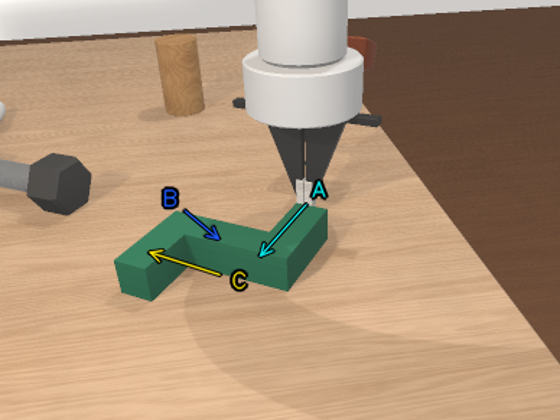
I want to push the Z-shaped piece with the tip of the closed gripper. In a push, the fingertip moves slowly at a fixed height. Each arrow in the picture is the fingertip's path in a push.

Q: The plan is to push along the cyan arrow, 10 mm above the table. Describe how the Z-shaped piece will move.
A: It slides, and turns clockwise by about 20° (seen from above).
